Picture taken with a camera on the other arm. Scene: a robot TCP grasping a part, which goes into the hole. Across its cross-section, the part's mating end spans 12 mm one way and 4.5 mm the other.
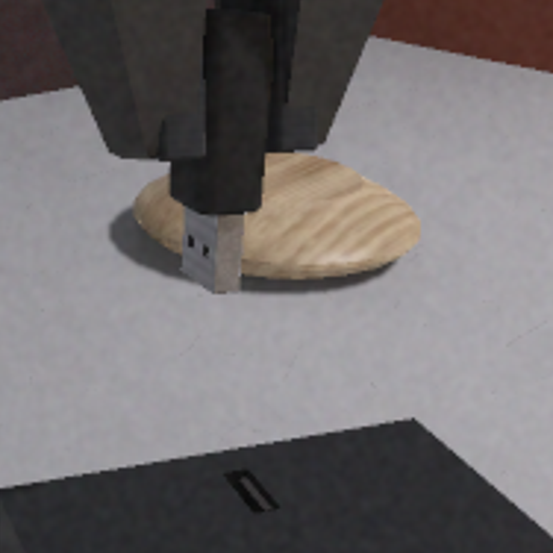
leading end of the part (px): (209,281)
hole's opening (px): (250,490)
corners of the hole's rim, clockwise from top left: (221,473), (247,468), (281,508), (254,514)
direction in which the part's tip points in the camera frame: [-0.02, 0.88, 0.47]
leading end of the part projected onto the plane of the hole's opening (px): (193,466)
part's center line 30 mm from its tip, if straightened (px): (227,78)

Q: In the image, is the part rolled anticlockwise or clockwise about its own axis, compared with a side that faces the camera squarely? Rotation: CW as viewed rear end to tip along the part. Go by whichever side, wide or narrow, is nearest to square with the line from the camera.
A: anticlockwise

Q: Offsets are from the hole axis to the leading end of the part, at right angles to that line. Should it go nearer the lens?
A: Yes

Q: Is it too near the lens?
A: No

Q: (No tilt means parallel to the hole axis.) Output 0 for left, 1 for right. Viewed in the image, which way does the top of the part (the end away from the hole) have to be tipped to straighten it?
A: 1
